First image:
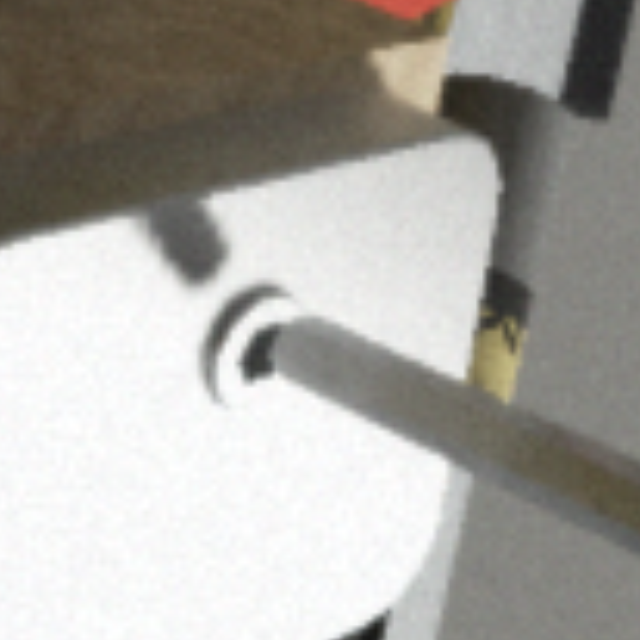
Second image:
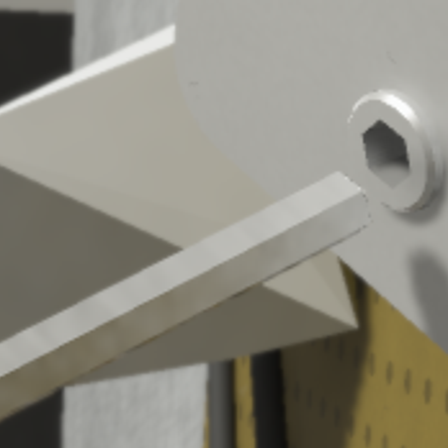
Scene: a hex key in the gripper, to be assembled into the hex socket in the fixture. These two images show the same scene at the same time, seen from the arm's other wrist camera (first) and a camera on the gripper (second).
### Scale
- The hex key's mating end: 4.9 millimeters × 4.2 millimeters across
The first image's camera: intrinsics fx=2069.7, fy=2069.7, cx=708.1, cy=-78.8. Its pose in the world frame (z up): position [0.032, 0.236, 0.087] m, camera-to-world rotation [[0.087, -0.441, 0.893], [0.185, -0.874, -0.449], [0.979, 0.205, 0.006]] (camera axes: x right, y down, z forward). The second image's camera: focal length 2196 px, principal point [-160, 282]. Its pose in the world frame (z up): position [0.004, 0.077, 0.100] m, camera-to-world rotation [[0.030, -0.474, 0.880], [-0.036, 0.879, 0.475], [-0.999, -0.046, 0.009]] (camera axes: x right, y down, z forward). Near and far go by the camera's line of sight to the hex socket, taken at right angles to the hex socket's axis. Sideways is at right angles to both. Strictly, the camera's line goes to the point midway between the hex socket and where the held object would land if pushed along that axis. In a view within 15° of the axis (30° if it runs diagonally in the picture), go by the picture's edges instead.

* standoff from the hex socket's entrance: 3.4 mm
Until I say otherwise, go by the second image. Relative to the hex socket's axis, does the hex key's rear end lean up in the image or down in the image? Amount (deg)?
5° down
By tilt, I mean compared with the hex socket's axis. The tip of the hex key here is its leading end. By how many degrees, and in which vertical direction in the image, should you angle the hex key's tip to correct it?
5° down
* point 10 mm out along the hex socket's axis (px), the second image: [273, 198]
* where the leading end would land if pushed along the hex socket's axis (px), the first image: [259, 325]
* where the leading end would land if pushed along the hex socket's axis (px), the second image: [387, 186]
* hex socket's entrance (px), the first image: [262, 353]
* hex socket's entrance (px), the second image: [386, 154]
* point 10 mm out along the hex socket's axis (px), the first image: [366, 413]
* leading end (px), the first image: [293, 344]
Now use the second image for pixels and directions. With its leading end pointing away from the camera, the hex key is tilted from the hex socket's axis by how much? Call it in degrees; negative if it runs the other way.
-2
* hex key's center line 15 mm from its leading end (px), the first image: [455, 421]
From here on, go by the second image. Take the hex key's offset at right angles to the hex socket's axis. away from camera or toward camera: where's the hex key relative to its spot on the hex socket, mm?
away from camera, 1.3 mm
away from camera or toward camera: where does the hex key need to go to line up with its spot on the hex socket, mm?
toward camera, 1.3 mm
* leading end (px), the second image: [350, 201]
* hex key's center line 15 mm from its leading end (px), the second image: [180, 288]
